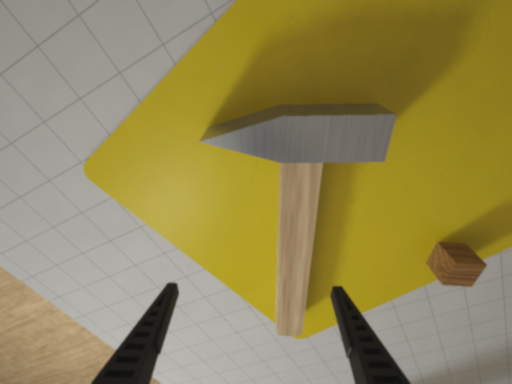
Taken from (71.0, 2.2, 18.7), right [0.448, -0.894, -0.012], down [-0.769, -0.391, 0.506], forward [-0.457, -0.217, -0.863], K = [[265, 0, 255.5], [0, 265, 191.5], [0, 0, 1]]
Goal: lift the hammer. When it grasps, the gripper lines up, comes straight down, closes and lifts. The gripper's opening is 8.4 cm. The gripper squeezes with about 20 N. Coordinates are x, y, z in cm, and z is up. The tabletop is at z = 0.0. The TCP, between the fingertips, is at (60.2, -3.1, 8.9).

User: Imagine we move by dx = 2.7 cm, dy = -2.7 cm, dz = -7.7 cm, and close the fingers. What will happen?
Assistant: It swings in the fingers, since they grip too far from its center of mass.
